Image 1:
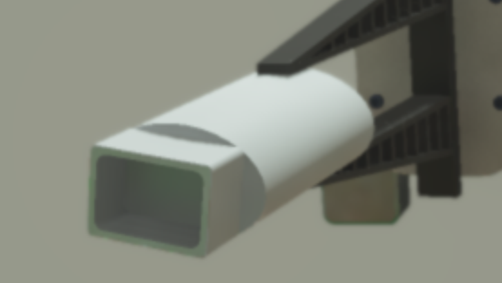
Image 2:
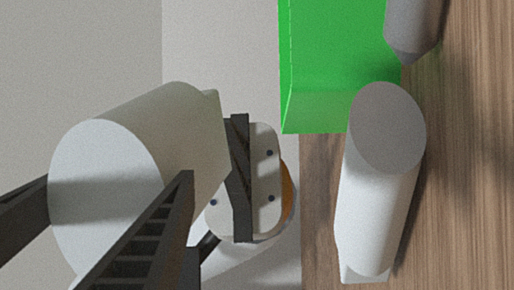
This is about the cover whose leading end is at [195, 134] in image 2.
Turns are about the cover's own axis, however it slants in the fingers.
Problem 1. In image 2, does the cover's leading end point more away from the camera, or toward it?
away
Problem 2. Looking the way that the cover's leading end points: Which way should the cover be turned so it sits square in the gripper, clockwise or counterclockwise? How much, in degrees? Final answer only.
9° clockwise
